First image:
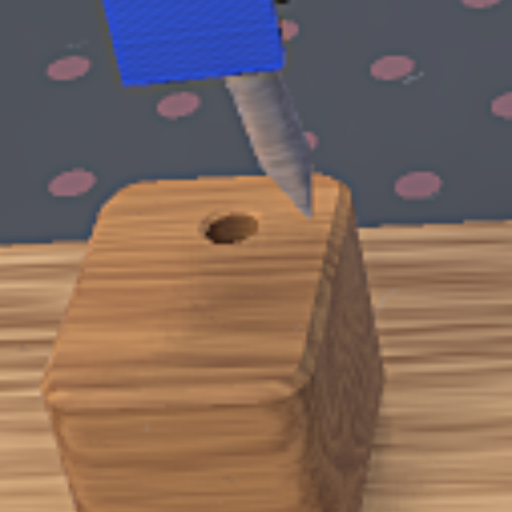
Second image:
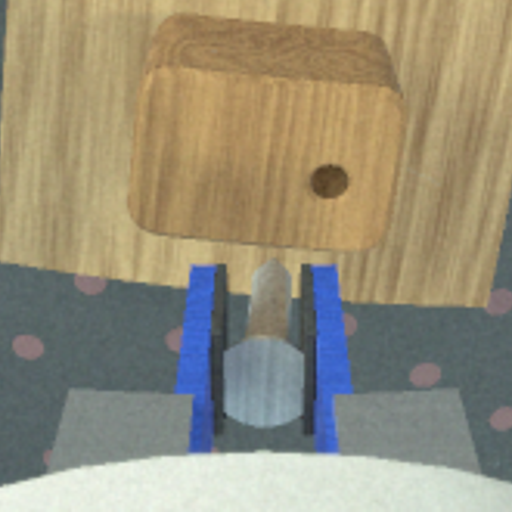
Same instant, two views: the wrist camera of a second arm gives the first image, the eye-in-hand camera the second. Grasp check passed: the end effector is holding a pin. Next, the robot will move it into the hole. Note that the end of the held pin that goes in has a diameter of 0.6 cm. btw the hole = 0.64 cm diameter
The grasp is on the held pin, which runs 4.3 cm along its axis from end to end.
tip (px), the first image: (309, 215)
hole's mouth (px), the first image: (231, 224)
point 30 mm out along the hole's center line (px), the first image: (184, 12)
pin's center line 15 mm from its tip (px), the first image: (269, 115)
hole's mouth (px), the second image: (329, 184)
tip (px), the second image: (273, 259)
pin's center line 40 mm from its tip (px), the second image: (264, 371)
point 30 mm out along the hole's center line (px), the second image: (341, 277)
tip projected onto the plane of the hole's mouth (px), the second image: (273, 241)
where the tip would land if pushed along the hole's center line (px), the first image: (318, 258)
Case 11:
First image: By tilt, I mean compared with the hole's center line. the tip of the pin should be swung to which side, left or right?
left
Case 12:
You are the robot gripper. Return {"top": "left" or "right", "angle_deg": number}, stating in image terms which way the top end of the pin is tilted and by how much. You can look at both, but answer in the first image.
{"top": "left", "angle_deg": 9}
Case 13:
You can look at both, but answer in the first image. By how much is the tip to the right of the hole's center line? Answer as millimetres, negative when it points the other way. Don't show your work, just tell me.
+9.1
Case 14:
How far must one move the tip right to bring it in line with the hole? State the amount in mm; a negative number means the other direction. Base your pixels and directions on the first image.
-9.1
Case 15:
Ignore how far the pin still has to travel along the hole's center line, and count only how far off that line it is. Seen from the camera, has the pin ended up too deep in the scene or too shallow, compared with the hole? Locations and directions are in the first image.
Too shallow
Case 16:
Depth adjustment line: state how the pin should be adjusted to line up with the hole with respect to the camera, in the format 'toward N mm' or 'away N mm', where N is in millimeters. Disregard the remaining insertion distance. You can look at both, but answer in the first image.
away 10.7 mm
